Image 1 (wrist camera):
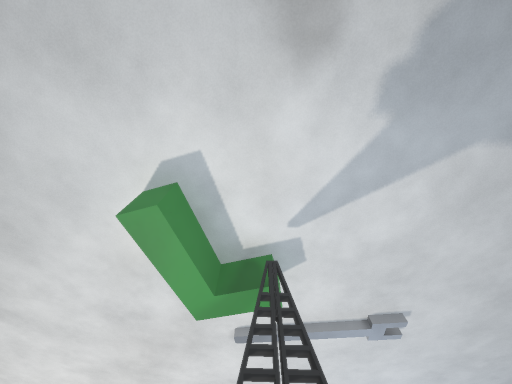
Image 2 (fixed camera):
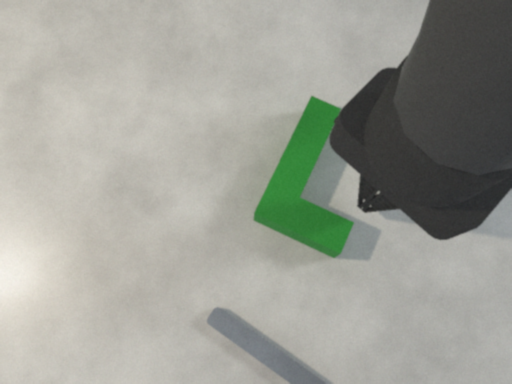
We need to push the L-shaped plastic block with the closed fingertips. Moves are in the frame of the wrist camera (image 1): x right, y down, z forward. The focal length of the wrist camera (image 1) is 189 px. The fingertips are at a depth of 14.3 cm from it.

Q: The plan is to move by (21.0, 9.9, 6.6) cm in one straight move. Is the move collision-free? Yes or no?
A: Yes
